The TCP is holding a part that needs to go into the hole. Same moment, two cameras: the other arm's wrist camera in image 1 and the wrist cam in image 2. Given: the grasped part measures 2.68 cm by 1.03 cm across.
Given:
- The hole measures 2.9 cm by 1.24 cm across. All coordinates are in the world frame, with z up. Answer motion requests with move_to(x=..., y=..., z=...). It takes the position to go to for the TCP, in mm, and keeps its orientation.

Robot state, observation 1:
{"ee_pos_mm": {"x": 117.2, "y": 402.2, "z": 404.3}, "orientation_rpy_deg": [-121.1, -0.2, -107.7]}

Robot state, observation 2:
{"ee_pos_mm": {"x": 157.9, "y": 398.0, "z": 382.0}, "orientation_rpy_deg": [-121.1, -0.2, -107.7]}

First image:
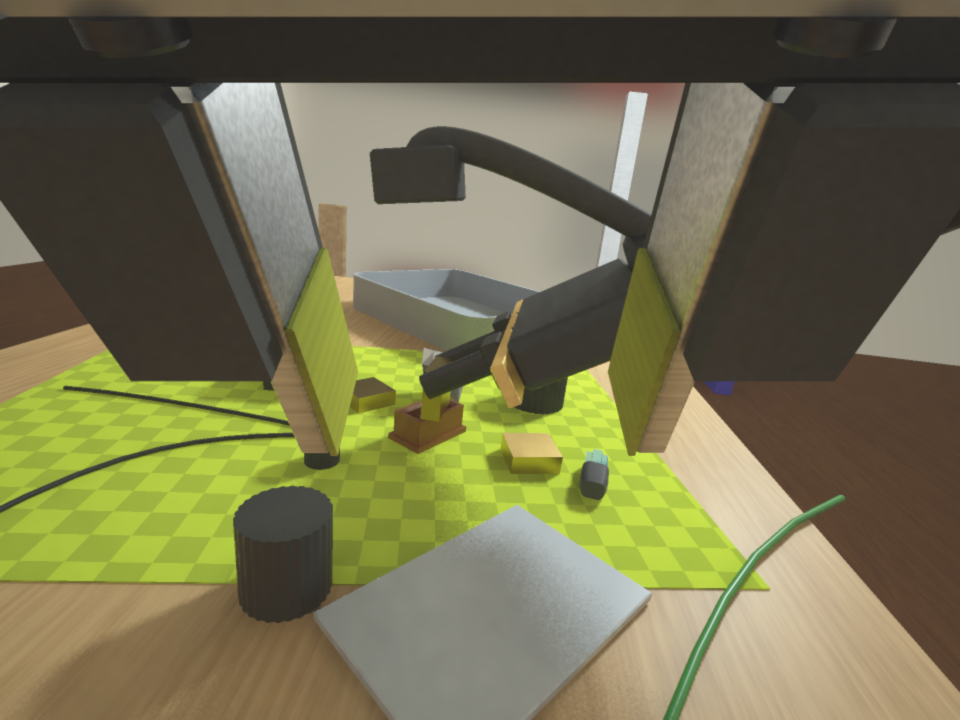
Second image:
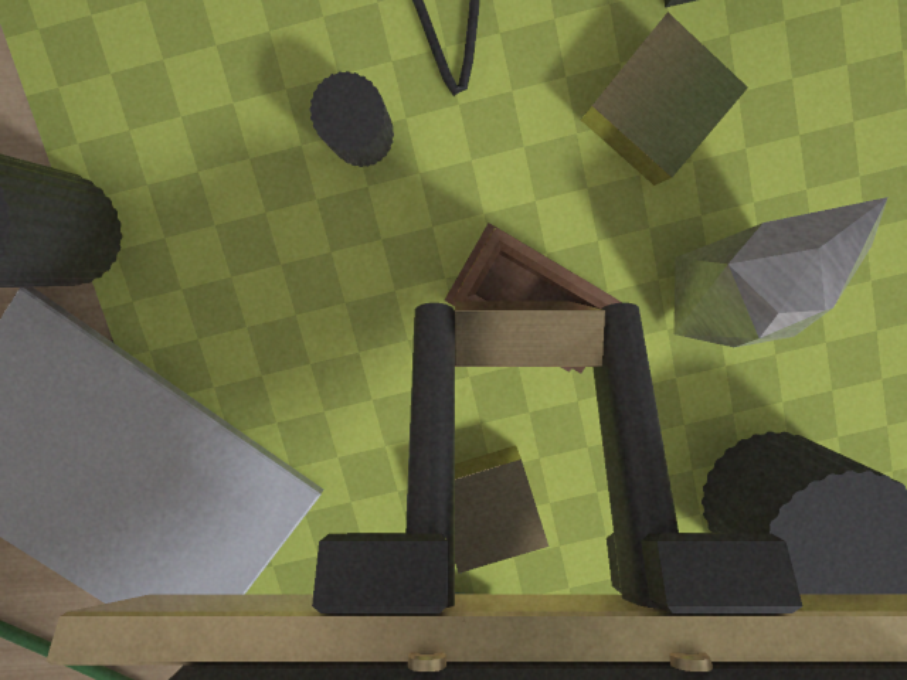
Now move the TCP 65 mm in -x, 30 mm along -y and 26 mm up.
move_to(x=92.9, y=368.0, z=408.0)
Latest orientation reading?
[-121.1, -0.2, -107.7]
